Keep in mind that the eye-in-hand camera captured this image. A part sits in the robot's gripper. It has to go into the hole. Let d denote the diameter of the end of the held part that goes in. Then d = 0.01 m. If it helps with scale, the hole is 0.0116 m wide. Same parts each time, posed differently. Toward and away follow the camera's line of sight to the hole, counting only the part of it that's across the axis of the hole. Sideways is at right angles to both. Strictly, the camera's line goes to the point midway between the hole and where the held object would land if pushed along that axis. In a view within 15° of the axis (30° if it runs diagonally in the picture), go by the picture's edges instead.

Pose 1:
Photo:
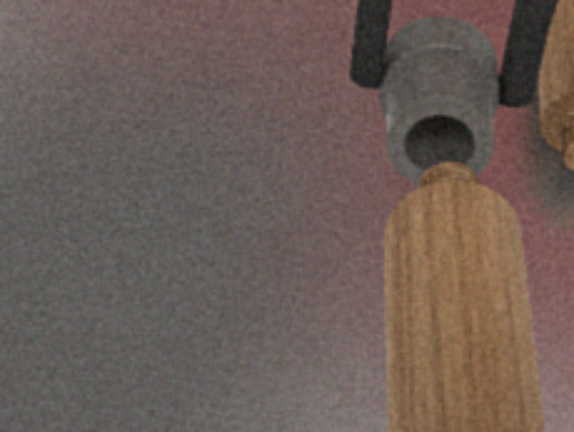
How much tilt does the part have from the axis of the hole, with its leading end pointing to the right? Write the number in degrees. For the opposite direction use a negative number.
-2

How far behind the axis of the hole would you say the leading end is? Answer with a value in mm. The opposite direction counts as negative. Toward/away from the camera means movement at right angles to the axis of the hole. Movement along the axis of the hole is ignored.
1.4

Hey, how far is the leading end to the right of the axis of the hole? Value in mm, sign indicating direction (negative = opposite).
1.4
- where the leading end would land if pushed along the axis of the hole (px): (448, 152)
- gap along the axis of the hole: 9.5 mm

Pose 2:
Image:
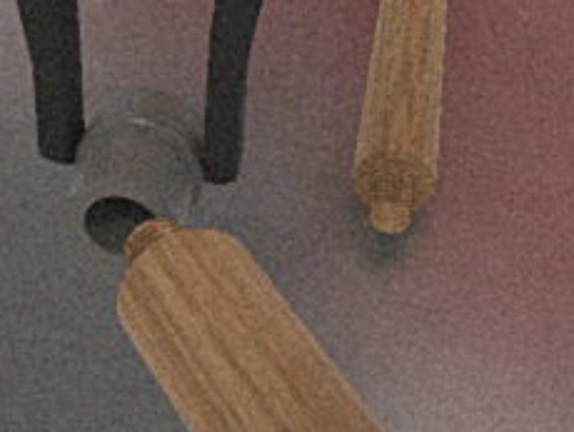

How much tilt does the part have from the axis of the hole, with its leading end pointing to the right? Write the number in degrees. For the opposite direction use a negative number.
-28

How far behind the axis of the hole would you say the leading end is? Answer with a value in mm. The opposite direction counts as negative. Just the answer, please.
-2.5

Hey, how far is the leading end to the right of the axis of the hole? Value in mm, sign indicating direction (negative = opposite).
5.5
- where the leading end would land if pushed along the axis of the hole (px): (161, 226)
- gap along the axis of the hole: 4.7 mm

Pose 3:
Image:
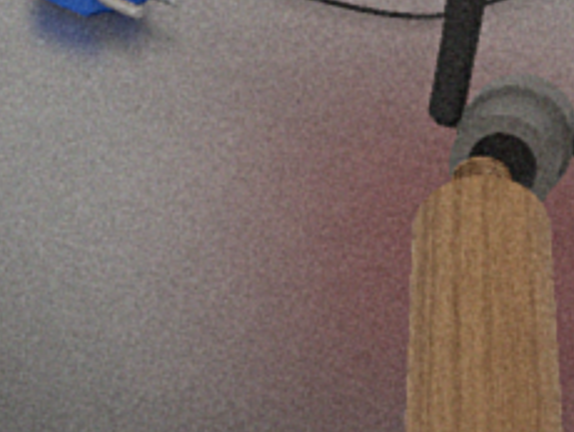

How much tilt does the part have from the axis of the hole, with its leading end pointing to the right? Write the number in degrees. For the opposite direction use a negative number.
-16

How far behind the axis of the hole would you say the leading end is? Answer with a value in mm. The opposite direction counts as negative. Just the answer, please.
1.0

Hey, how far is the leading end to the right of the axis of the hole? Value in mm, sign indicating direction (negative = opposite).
-1.9
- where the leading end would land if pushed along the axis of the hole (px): (488, 167)
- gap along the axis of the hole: 7.7 mm

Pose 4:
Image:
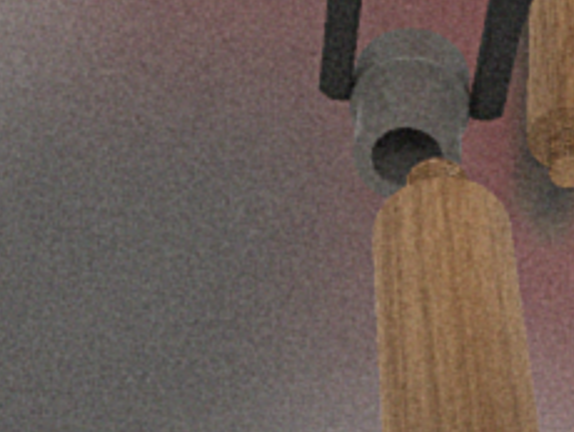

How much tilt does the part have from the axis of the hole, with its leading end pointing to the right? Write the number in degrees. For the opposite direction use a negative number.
-4

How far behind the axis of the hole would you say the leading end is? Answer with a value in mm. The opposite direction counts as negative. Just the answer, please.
-0.4

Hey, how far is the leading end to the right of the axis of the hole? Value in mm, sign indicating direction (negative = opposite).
4.9
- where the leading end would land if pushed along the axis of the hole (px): (437, 157)
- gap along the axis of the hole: 6.9 mm

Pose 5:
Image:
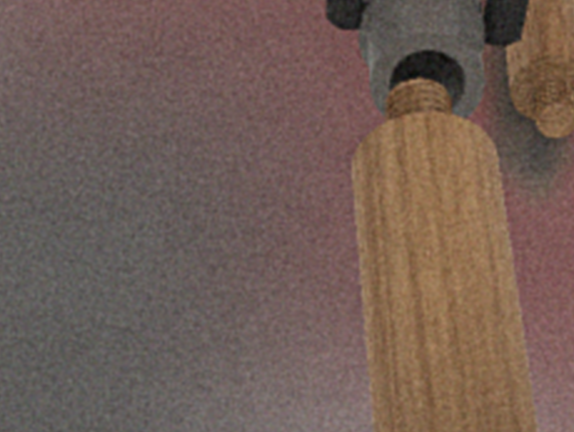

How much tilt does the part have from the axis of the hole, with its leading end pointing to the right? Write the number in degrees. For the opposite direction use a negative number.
-1

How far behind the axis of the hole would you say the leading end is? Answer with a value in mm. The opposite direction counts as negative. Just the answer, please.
-0.9

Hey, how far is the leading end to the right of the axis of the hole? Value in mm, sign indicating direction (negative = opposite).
-1.8
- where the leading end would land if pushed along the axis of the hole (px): (415, 79)
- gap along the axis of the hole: 6.5 mm

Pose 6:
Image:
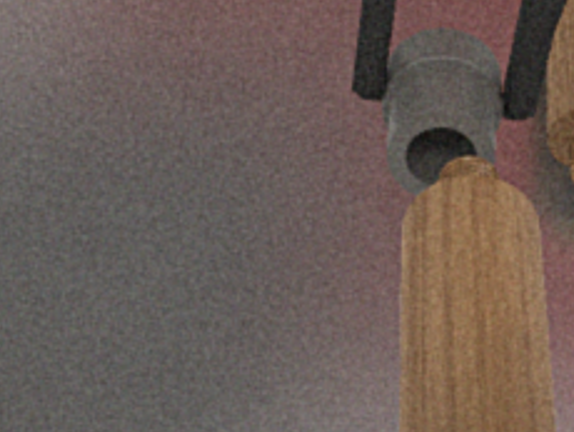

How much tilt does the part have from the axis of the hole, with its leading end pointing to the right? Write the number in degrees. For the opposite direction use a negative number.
-1

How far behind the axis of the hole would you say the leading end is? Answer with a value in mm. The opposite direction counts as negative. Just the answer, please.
-0.5

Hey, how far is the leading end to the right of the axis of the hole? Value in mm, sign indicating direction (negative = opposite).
4.5
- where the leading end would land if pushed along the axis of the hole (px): (468, 155)
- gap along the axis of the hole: 7.0 mm

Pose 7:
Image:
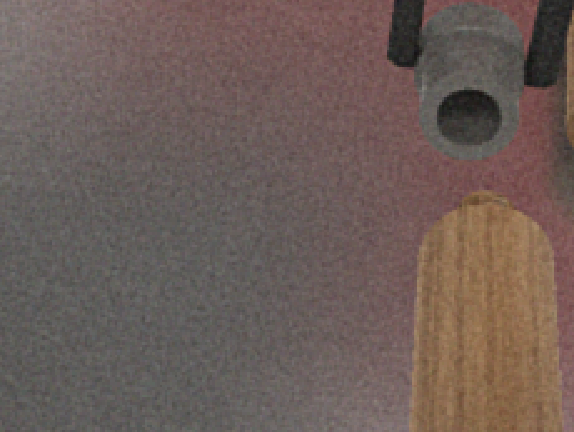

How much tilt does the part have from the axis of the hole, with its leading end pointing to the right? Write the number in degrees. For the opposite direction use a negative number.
0

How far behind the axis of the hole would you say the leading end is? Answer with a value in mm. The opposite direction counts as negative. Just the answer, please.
2.4

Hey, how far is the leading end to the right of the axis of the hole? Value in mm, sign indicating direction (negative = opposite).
3.0
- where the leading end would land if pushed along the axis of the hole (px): (485, 130)
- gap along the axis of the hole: 25.6 mm

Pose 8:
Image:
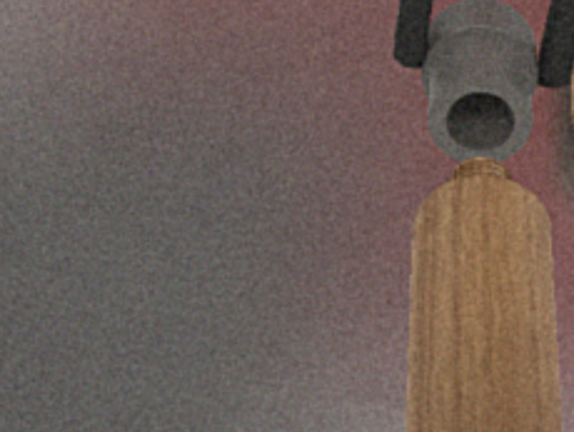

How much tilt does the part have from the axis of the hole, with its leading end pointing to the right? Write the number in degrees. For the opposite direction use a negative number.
0

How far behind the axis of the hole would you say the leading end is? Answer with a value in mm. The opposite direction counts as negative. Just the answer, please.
0.0

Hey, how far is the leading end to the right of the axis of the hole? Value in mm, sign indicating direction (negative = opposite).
0.0
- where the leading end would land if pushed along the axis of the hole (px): (480, 122)
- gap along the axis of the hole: 16.8 mm
